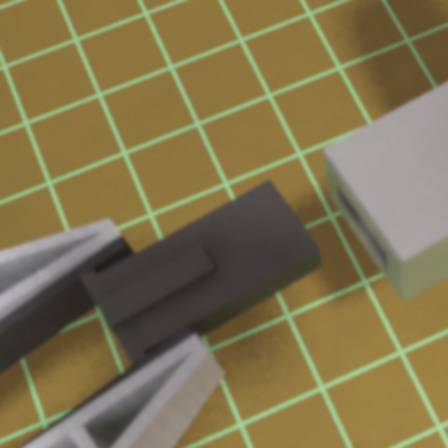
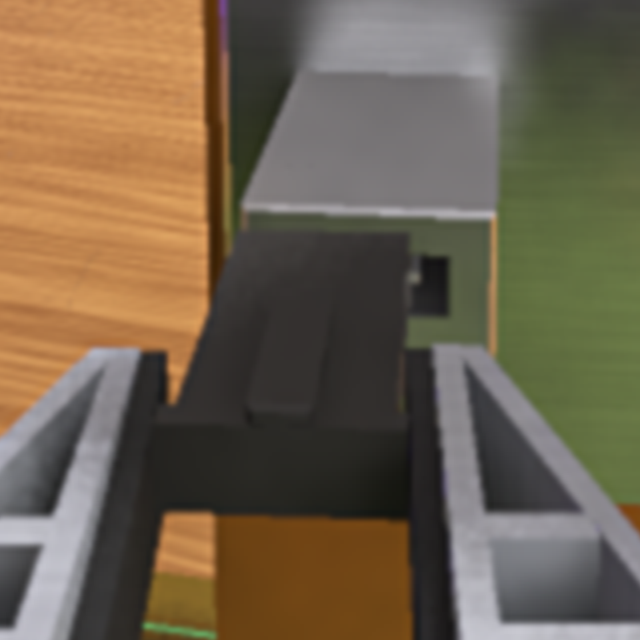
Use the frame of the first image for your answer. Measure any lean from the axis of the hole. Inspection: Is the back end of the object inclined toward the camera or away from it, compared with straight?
The back end is inclined 2.3° toward the camera.
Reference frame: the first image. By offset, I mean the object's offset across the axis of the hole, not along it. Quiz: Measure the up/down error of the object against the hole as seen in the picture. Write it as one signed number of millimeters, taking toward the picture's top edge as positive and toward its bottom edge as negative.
+5.0 mm
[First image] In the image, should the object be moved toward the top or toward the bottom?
Bottom
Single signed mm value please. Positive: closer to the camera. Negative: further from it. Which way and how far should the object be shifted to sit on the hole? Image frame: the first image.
-4.2
